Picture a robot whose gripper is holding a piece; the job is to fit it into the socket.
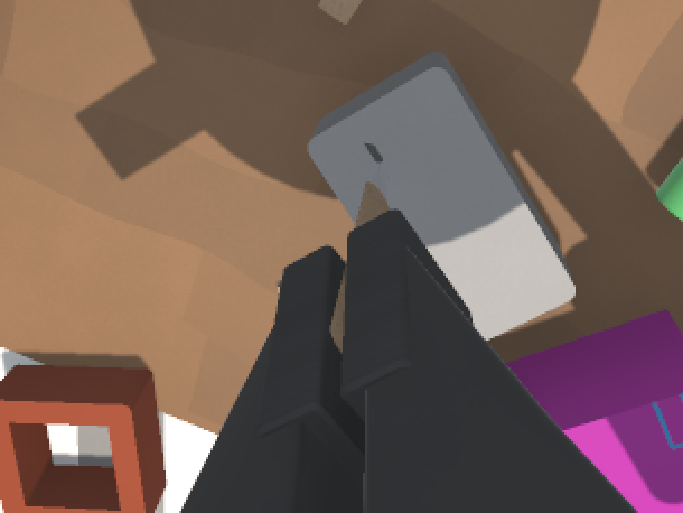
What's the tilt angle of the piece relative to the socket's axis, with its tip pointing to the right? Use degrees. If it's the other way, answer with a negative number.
0

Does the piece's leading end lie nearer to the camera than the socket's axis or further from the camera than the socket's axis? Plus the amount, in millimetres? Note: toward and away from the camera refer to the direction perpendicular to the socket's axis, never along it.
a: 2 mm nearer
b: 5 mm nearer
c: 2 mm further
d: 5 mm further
c

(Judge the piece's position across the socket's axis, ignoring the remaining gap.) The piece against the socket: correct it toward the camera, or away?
toward the camera

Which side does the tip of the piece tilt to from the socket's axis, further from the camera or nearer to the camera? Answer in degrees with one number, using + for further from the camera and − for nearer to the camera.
0
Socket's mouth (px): (375, 153)
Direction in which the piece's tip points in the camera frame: [0.10, -0.33, 0.94]
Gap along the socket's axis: 4 mm
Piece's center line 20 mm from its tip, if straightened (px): (375, 209)
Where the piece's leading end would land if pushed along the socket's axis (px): (384, 163)
